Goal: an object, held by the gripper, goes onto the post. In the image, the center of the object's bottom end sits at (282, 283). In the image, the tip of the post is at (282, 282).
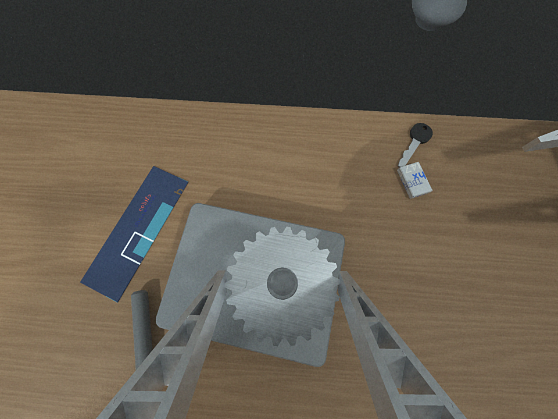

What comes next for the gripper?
It's lined up and straight, so guide it straight on.
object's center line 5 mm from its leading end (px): (282, 283)
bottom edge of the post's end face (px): (282, 295)
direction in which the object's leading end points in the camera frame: [0.01, 0.26, 0.96]
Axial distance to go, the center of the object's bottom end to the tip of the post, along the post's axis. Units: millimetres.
Hard to tell from nearly end-on: about 7 to 24 mm. A side view would settle it.
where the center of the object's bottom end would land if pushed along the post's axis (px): (282, 283)
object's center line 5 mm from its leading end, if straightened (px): (282, 283)
